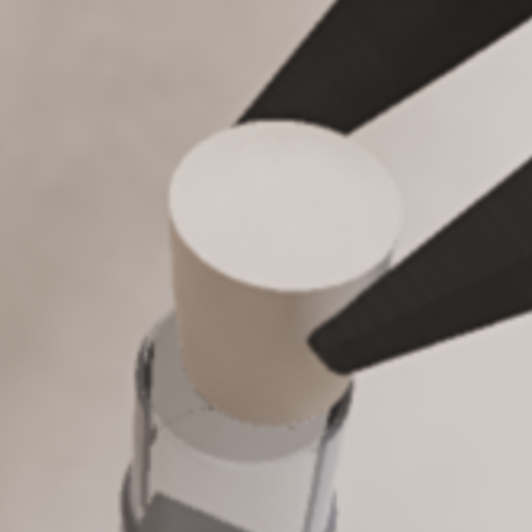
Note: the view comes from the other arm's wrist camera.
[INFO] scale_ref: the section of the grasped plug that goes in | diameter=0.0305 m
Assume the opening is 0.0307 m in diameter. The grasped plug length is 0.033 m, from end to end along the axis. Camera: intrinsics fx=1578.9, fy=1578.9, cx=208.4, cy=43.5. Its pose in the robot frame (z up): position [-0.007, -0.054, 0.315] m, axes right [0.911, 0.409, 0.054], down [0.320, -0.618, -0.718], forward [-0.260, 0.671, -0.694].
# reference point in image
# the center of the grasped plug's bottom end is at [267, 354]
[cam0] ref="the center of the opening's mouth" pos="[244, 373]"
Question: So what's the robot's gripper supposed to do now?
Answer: Swing the grasped plug's rear end 3.9° closer to the camera, pivoting on its leading end. Move the grasped plug 3.1 mm left and 1.8 mm closer to the camera. Then guide it straight in.
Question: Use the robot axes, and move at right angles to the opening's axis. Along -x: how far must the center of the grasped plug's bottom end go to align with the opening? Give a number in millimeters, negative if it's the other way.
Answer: 2.4
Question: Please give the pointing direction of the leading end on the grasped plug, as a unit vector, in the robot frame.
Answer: [0.03, -0.06, -1.00]
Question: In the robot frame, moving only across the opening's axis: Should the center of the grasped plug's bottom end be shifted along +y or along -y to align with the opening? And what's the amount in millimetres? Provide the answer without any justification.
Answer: -y, 2.6 mm
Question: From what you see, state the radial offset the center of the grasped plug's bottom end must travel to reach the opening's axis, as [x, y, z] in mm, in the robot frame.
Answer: [-2.4, -2.6, 0.0]
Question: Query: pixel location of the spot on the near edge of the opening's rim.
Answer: [232, 461]
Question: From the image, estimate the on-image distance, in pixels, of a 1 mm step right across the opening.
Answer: 6.6
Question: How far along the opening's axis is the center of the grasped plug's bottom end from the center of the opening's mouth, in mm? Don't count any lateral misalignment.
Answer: 3.4 mm
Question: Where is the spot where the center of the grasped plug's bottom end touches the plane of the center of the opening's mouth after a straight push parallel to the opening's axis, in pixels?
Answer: [266, 367]
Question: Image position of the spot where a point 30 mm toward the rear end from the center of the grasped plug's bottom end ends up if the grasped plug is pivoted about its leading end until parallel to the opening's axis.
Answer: [285, 228]
